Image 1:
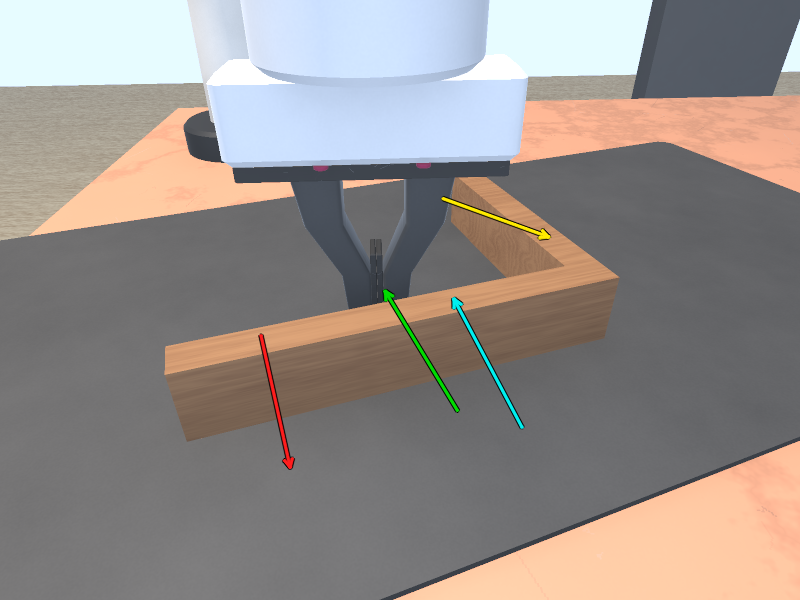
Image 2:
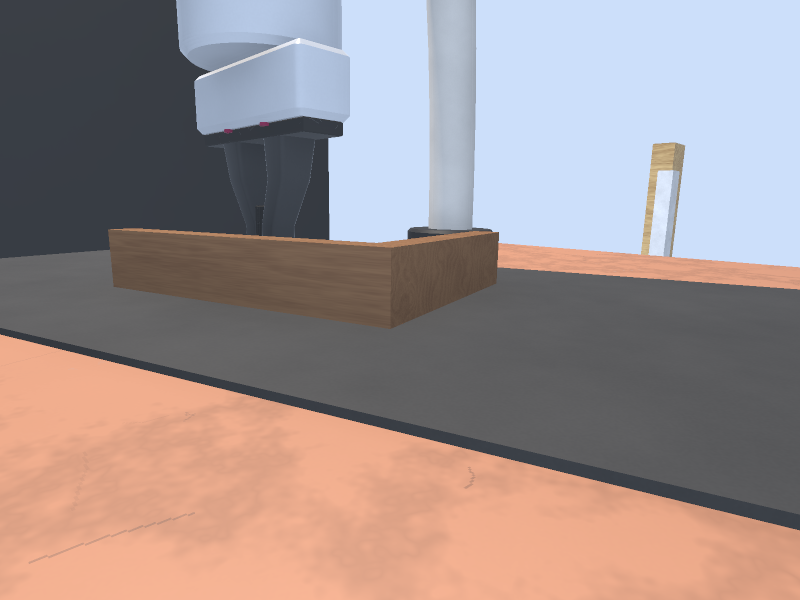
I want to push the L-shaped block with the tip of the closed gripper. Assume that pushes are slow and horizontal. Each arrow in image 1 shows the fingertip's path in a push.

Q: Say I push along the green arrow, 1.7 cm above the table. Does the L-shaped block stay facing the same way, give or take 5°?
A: No
